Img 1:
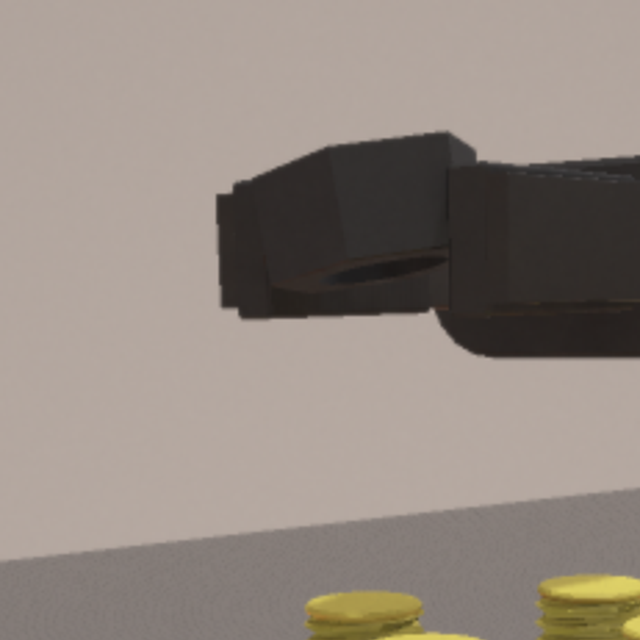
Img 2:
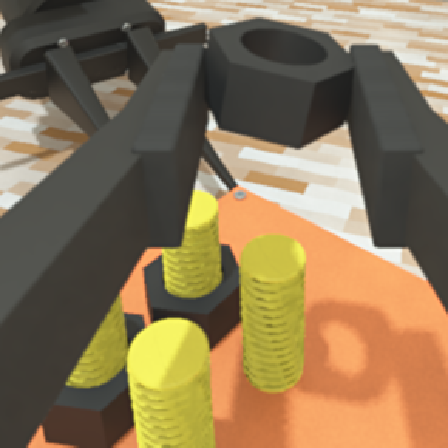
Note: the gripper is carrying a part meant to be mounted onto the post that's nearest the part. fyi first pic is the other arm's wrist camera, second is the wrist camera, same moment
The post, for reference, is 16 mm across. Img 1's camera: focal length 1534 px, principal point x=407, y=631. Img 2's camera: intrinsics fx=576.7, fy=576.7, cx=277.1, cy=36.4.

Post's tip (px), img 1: x=363, y=602
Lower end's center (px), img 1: x=383, y=270
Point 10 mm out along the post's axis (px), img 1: x=361, y=526
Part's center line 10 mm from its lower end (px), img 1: x=370, y=191
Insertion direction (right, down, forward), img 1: [0.02, 0.98, 0.21]
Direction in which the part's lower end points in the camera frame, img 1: [0.17, 0.98, 0.11]
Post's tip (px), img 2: x=272, y=254
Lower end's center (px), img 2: x=271, y=108
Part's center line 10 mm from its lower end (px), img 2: x=280, y=63
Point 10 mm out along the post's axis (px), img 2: x=272, y=220
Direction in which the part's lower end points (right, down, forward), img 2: [-0.18, 0.91, 0.36]
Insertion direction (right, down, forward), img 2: [0.00, 0.93, 0.37]
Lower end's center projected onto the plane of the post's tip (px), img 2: x=271, y=273
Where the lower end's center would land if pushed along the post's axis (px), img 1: x=391, y=594
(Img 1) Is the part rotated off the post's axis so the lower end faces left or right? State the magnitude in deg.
Right, 9°
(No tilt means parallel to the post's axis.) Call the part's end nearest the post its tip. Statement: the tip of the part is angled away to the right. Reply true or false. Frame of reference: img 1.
true
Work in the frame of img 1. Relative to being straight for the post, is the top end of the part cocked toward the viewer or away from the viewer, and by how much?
Away from the viewer, 6°
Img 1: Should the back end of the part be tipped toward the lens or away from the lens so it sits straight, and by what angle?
Toward the lens, 6°
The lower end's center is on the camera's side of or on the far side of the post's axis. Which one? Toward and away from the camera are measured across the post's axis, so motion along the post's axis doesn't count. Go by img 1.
Far side
